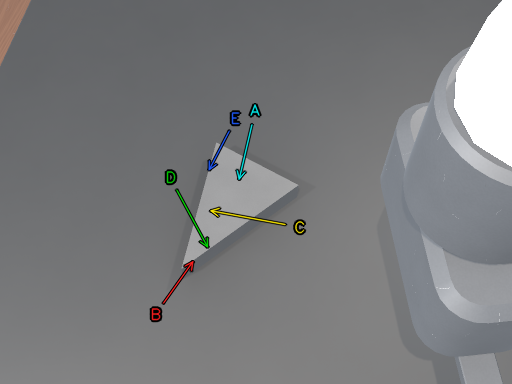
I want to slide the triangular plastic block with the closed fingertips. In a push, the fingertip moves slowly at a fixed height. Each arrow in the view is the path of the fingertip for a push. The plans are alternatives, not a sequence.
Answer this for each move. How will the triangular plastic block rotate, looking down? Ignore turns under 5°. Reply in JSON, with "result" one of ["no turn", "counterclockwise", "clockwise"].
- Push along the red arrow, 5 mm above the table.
{"result": "no turn"}
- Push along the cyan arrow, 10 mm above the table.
{"result": "no turn"}
